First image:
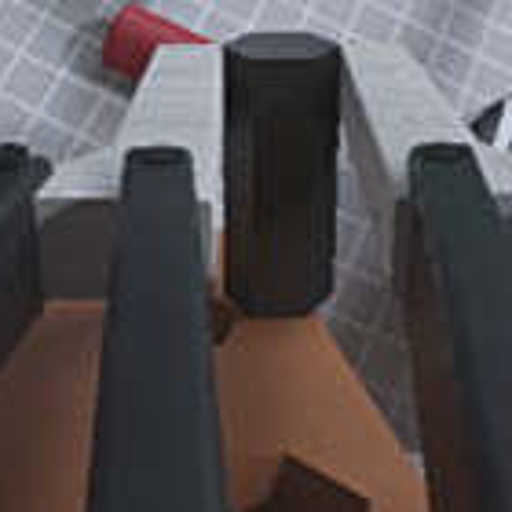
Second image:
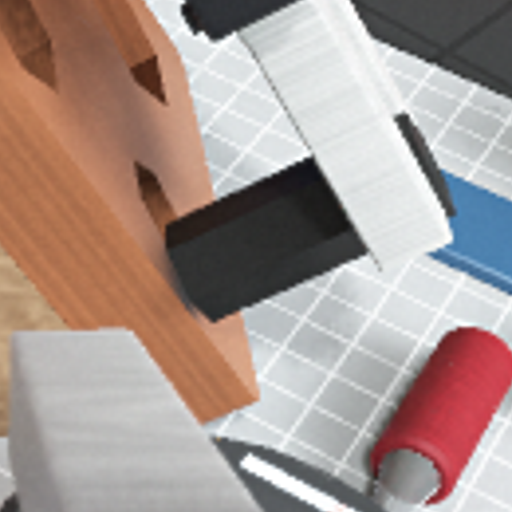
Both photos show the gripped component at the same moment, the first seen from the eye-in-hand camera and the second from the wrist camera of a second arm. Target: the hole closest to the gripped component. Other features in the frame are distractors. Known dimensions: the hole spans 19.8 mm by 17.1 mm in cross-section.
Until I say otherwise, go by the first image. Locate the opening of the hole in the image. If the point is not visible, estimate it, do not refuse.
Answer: (179, 320)
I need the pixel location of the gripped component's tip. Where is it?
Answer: (278, 293)
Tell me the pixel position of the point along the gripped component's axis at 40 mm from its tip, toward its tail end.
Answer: (281, 49)
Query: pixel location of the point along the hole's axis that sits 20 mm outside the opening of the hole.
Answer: (175, 203)
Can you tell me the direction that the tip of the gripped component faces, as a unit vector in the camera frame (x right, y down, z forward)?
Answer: [0.01, 0.98, 0.22]
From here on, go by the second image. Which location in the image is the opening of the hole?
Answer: (161, 211)
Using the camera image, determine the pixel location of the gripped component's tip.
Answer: (188, 273)
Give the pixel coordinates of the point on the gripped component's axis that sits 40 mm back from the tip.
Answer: (427, 164)
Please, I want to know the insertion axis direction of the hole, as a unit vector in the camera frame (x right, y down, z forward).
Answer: [-0.83, 0.42, 0.38]
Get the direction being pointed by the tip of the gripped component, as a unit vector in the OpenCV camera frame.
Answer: [-0.83, 0.42, 0.38]
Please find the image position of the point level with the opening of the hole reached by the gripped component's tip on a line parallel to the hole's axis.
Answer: (176, 279)
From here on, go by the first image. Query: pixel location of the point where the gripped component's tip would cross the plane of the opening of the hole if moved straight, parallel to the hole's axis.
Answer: (278, 305)
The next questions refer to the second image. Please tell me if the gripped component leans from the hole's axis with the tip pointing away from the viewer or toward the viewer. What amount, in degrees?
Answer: 0°
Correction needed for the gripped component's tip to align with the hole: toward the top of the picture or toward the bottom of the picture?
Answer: Up
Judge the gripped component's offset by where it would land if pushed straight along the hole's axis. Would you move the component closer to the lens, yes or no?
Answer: No
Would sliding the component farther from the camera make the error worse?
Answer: No
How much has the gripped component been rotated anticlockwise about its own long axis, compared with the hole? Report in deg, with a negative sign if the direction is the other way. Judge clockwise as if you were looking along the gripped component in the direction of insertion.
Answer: -14
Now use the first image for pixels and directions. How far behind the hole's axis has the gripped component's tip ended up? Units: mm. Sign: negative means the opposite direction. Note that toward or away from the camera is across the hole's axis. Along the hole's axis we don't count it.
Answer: 4.2
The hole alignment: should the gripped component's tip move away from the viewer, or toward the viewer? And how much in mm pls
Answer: Toward, 4.2 mm
